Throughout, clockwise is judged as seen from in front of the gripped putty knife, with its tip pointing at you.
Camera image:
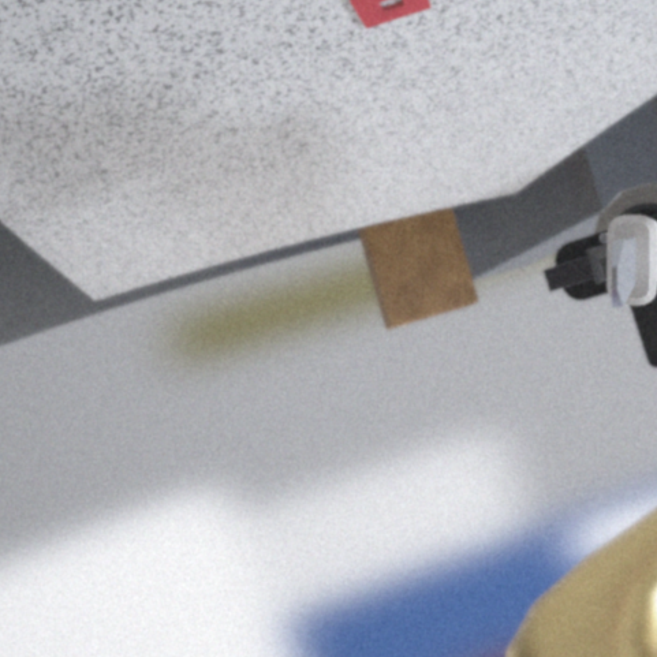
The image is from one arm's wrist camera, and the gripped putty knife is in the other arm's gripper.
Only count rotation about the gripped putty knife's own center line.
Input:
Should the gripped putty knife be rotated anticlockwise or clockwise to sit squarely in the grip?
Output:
Anticlockwise

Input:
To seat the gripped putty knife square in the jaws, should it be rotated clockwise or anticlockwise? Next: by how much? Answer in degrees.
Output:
Anticlockwise, 18 deg

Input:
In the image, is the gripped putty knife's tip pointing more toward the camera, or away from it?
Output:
Toward
